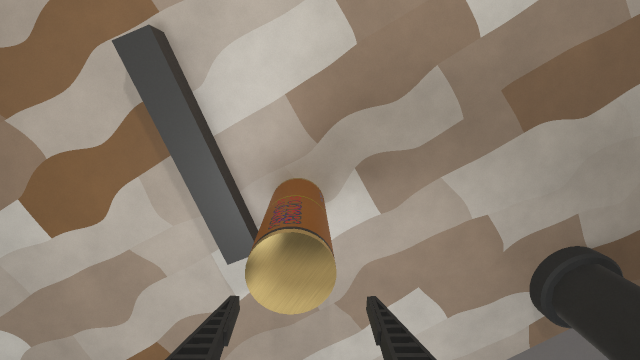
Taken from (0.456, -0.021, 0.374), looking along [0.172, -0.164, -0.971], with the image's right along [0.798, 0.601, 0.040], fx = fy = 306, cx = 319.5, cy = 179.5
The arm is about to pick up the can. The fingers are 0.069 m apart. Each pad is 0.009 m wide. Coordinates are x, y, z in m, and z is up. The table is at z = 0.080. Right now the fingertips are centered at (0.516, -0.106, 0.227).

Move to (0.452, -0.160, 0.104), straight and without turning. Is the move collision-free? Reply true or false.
false

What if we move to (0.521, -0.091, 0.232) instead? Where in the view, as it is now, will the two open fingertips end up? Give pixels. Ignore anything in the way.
(261, 291) and (392, 292)

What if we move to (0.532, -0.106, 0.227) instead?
(264, 317) and (388, 317)
